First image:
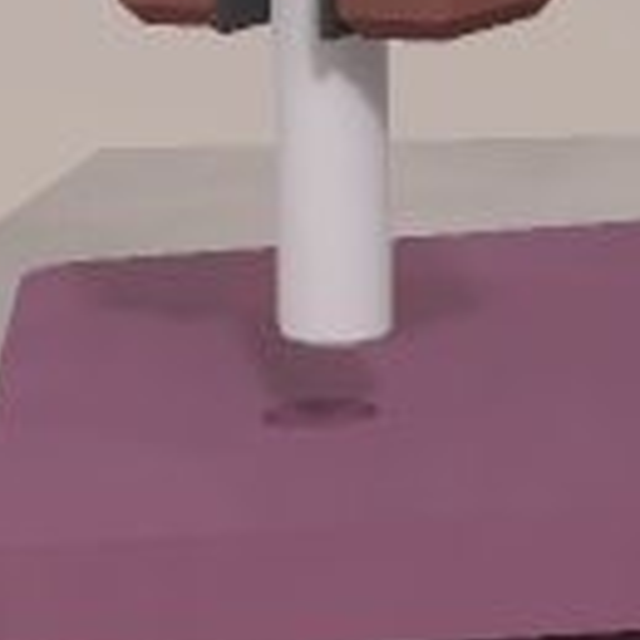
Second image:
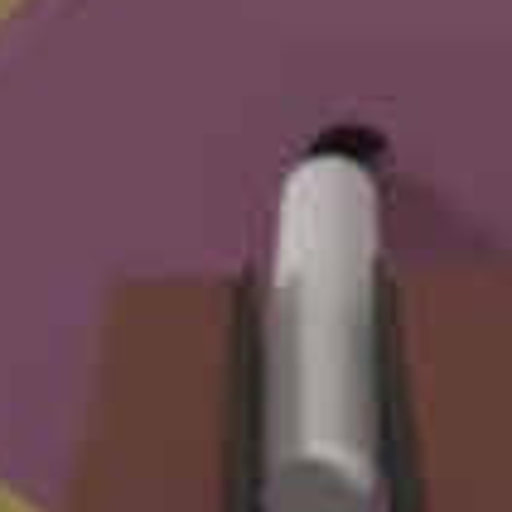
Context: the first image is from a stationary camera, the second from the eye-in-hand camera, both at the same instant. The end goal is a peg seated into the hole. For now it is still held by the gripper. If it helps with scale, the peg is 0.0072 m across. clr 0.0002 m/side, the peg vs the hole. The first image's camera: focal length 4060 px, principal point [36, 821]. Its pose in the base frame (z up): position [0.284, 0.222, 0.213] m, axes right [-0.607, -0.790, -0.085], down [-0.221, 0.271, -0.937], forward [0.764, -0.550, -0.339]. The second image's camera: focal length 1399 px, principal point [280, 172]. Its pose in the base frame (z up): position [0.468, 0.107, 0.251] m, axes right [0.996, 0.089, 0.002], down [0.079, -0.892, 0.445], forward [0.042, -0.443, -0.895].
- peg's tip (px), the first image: [336, 336]
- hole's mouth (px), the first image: [318, 413]
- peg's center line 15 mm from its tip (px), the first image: [331, 102]
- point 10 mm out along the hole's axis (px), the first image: [309, 260]
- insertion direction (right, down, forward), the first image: [0.09, 0.94, 0.34]
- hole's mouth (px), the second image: [349, 164]
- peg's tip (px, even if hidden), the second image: [329, 195]
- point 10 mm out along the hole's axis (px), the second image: [355, 222]
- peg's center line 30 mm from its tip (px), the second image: [320, 423]
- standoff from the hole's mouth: 5.3 mm
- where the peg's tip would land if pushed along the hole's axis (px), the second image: [327, 166]
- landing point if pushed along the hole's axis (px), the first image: [341, 416]
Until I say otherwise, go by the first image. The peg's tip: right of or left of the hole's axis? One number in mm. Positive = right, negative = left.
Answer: 1.4
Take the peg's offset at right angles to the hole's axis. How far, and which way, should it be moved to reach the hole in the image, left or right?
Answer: 1.4 mm left
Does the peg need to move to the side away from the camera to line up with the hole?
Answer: Yes
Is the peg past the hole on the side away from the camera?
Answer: No
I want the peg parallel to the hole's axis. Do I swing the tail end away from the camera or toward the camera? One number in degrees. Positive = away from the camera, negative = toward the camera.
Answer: 2
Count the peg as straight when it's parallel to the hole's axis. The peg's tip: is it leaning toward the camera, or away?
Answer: away
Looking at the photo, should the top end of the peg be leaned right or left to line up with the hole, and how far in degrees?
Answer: Left, 2°
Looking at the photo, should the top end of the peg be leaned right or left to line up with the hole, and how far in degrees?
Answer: Left, 2°
